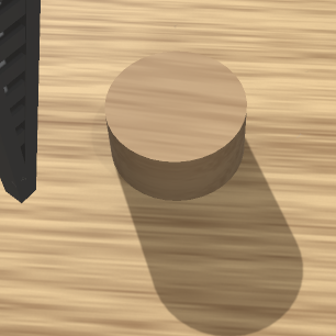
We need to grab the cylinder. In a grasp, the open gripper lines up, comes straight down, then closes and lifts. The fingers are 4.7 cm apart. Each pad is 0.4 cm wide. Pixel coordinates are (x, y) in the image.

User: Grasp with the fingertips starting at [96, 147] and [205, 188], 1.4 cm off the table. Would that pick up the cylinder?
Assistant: No
